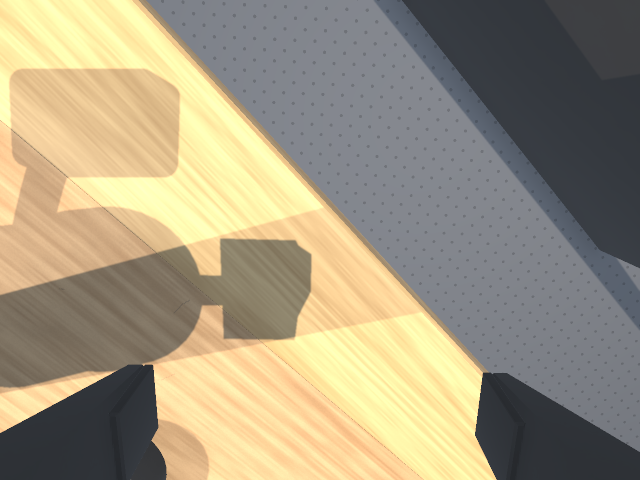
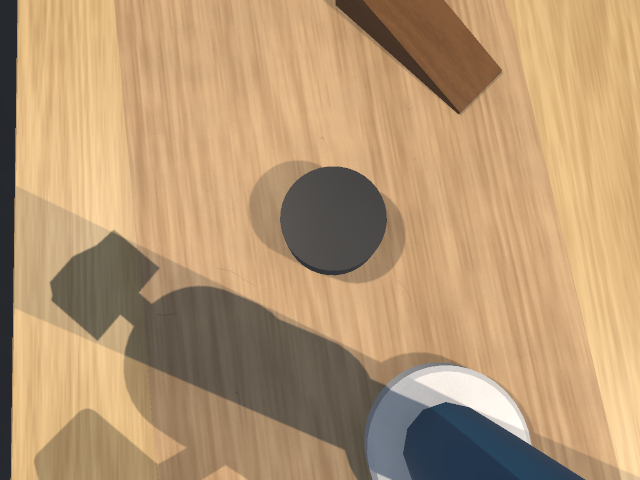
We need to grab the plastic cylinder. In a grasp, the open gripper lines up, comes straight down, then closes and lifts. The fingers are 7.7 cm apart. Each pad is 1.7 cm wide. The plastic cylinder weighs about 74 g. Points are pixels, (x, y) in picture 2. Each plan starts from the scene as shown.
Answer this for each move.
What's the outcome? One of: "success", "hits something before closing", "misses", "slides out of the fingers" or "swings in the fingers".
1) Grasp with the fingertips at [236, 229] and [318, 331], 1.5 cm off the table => misses
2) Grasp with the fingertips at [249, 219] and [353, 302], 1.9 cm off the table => slides out of the fingers
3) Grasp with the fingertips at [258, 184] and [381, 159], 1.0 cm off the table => slides out of the fingers
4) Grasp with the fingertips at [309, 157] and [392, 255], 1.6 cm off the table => success
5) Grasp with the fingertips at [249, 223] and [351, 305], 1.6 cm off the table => slides out of the fingers
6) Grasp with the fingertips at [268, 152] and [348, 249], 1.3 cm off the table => hits something before closing
